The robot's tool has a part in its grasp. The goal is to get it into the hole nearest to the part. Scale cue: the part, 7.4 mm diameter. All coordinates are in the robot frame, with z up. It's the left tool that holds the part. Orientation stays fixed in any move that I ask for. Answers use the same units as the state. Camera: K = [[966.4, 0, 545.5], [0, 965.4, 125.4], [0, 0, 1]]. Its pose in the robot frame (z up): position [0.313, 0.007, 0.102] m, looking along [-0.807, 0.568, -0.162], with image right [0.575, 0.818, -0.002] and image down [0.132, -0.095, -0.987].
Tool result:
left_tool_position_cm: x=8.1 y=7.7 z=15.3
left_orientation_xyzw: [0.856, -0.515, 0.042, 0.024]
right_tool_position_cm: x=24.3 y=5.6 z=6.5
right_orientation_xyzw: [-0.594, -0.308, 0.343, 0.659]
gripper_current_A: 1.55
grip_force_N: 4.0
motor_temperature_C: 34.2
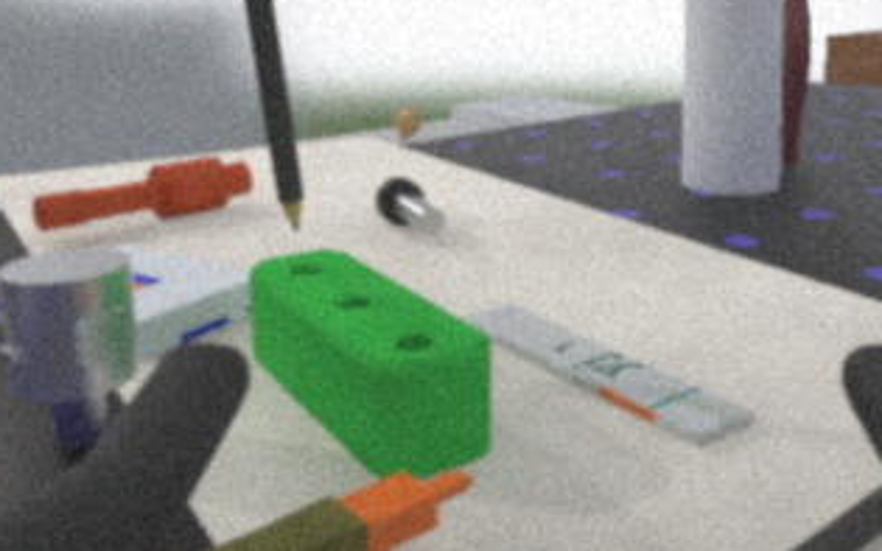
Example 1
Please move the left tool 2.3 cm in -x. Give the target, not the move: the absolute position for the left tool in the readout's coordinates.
x=5.8 y=7.7 z=15.3

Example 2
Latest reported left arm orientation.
[0.856, -0.515, 0.042, 0.024]
